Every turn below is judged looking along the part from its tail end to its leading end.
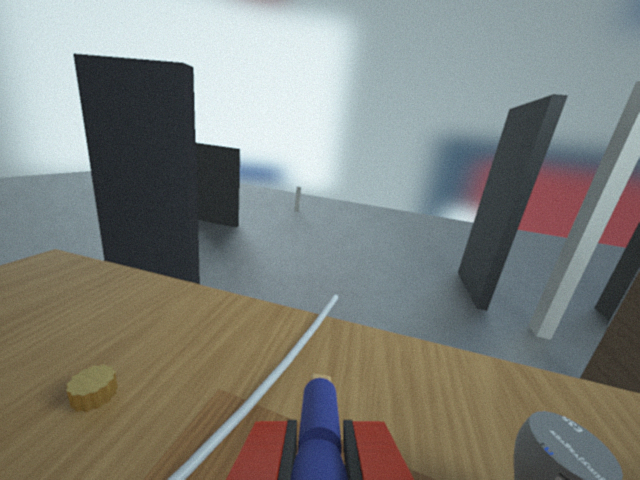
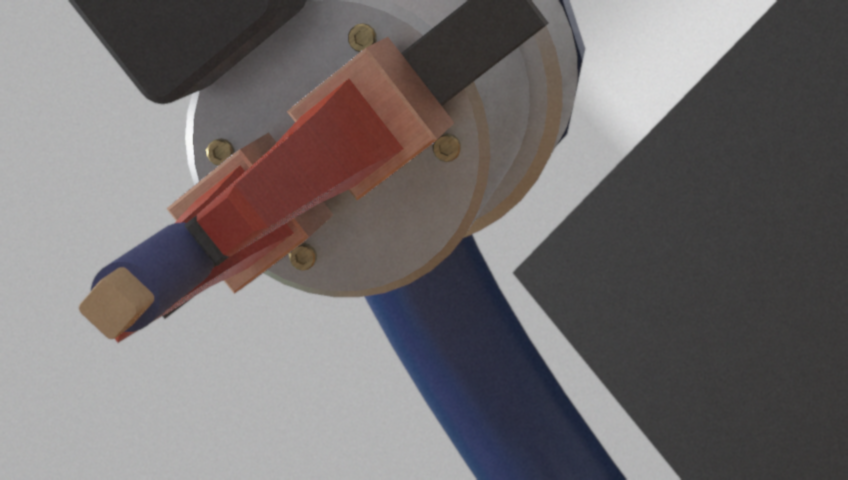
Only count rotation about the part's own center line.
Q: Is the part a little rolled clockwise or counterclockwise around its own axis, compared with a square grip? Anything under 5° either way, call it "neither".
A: Clockwise
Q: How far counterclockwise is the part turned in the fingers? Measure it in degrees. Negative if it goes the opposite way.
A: -9
